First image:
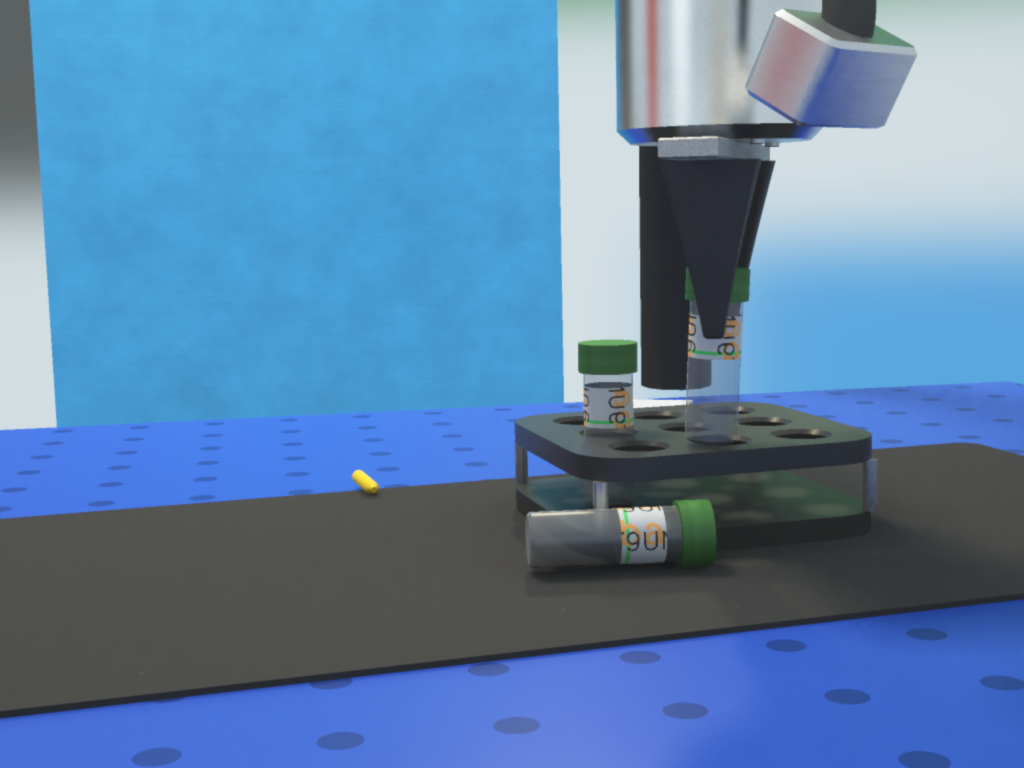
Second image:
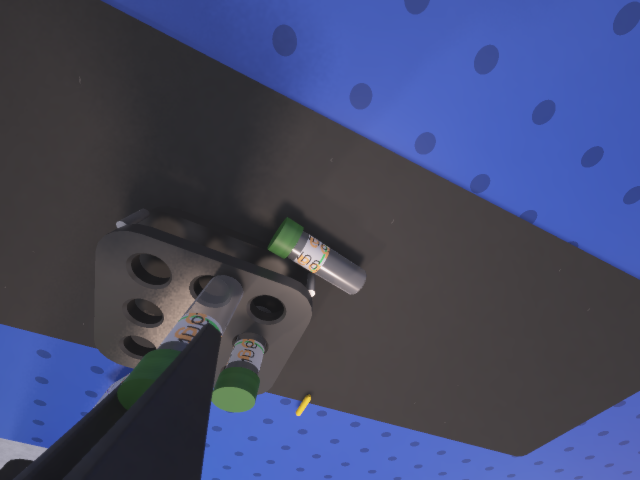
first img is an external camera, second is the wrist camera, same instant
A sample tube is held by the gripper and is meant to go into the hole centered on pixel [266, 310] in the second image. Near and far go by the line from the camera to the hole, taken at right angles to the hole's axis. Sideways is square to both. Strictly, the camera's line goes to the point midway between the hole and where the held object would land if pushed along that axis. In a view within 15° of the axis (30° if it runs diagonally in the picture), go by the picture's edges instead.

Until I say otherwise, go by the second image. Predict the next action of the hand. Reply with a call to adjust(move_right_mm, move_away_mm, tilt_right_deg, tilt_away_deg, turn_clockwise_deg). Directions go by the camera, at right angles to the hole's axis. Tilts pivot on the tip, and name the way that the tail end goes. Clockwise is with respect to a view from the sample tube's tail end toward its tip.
adjust(23.0, 6.6, 2, 2, 0)
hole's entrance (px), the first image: [639, 445]
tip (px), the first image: [710, 440]
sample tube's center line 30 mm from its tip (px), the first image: [714, 351]
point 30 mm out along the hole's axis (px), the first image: [638, 357]
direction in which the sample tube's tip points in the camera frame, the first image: [-0.02, 0.99, 0.15]
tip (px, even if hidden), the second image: [226, 288]
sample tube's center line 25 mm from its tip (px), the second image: [204, 323]
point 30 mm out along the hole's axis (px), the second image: [252, 358]
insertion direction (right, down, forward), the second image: [0.00, -0.48, 0.88]
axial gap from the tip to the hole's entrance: 2 mm
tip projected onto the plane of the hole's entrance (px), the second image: [227, 287]
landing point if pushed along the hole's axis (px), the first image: [710, 444]
